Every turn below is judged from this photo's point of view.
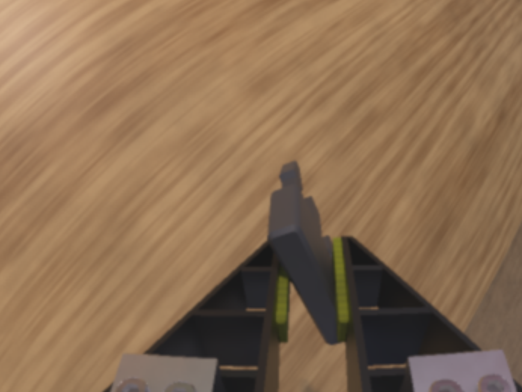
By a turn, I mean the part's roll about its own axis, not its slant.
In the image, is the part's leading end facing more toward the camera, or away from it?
Away
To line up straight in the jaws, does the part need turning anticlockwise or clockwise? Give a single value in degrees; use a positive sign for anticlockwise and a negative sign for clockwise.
-20
